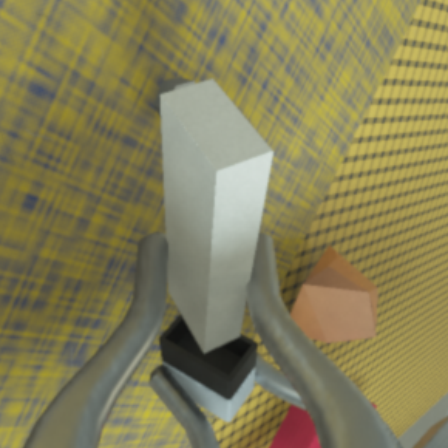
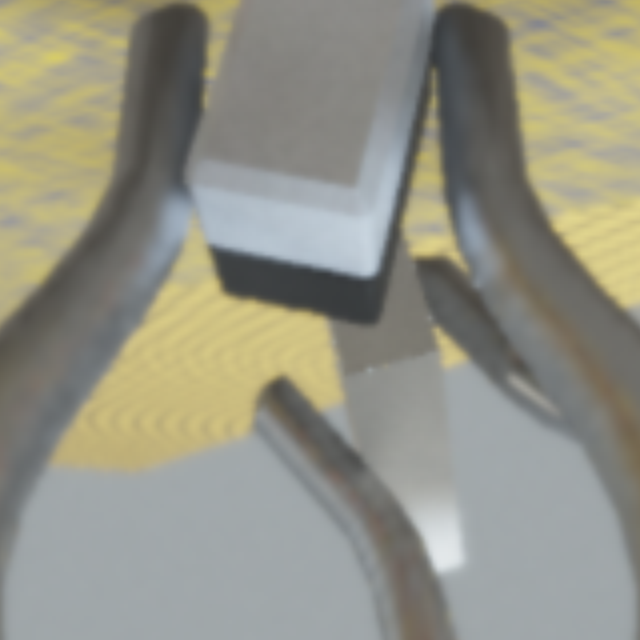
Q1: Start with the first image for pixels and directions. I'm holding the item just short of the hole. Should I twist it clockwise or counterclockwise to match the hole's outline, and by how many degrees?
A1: Counterclockwise, 27 degrees.

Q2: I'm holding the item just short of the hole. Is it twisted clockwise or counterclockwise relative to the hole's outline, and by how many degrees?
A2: Clockwise, 27 degrees.

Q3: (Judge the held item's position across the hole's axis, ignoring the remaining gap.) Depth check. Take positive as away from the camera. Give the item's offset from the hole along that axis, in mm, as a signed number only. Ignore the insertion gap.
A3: -3.4

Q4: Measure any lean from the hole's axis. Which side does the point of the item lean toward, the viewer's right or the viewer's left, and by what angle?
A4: The viewer's left, 2°

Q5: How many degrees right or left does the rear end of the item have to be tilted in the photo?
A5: 2° left.

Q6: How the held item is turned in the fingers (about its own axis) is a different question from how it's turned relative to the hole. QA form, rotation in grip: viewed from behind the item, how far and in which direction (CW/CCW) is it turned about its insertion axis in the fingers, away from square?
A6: 27° CCW

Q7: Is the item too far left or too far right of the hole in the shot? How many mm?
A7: Left, 1.1 mm

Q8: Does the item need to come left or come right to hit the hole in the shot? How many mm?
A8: Right, 1.1 mm

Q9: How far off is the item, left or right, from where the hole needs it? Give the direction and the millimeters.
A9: 1.1 mm left

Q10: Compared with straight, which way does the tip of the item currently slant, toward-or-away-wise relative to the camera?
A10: Away from the camera
